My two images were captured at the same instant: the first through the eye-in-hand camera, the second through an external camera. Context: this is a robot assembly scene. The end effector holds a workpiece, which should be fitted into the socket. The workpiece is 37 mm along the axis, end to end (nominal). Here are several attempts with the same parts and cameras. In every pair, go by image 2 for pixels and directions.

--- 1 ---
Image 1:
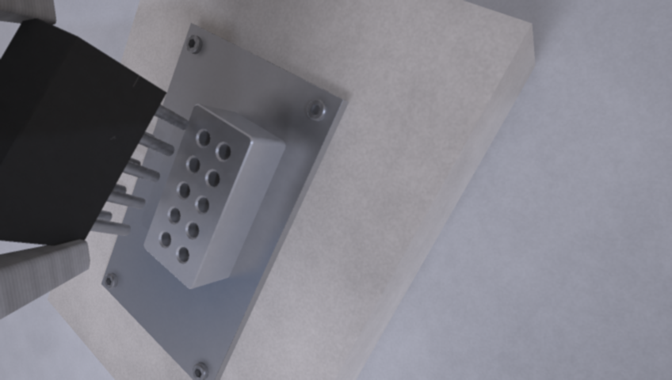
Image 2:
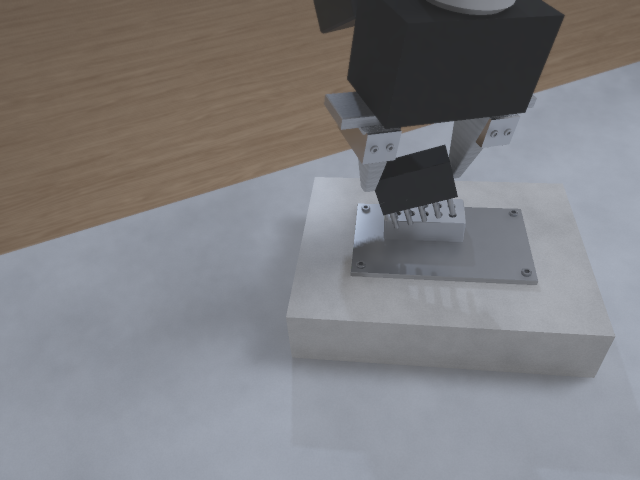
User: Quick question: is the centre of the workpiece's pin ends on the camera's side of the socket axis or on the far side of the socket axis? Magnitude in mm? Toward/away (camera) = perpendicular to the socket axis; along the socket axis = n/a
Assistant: Camera's side, 13 mm
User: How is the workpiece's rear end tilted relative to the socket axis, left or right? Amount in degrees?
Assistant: Left, 16°
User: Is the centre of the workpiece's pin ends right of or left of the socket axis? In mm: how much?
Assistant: 0 mm
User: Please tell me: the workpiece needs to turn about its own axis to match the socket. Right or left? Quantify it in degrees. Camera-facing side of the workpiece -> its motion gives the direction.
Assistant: Left, 5°
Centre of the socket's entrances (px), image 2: (424, 209)
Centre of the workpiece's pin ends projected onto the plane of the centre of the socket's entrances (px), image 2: (422, 223)
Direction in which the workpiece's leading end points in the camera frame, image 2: [0.33, 0.72, 0.61]

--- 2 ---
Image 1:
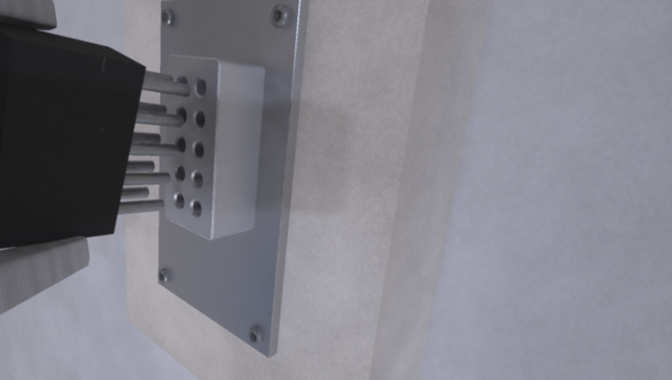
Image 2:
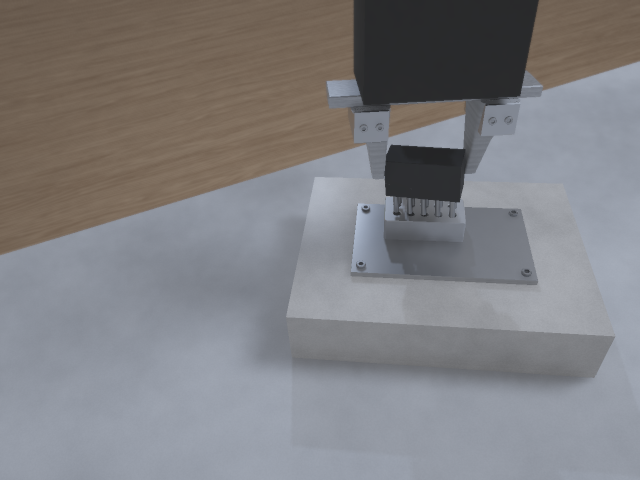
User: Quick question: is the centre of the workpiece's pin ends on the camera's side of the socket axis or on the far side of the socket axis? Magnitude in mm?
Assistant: Camera's side, 5 mm
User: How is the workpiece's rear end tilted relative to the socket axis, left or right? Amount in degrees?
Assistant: Left, 5°
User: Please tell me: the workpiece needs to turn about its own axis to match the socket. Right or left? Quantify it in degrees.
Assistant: Right, 12°
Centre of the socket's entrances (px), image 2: (424, 209)
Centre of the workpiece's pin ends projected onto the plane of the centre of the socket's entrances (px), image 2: (424, 214)
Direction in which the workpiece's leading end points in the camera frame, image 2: [0.13, 0.75, 0.65]

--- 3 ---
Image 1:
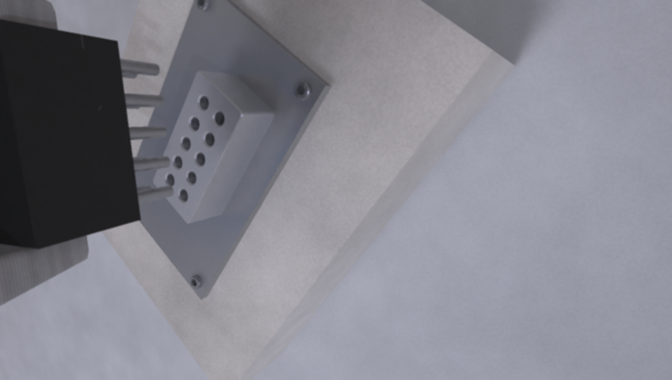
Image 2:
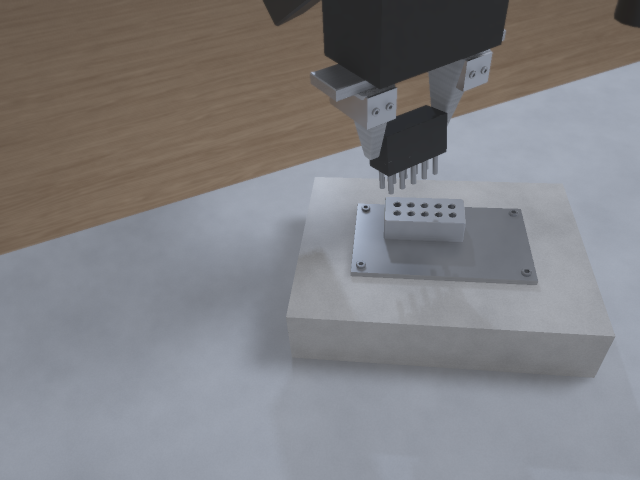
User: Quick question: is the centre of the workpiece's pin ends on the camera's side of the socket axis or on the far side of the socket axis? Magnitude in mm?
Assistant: Far side, 2 mm
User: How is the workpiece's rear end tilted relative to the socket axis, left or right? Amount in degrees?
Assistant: Left, 5°
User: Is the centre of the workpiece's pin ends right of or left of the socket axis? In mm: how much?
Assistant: Left, 10 mm
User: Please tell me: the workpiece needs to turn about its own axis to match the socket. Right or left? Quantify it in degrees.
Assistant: Left, 39°
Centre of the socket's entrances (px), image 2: (424, 209)
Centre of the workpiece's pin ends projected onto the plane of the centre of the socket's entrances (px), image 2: (407, 206)
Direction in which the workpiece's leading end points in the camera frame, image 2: [0.12, 0.81, 0.57]
